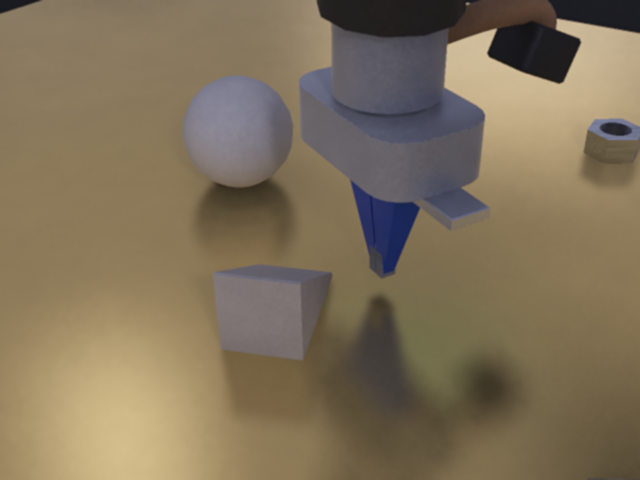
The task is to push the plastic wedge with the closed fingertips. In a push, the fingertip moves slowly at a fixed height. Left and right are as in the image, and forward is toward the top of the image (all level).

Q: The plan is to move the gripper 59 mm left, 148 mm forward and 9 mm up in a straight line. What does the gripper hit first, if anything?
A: The ball
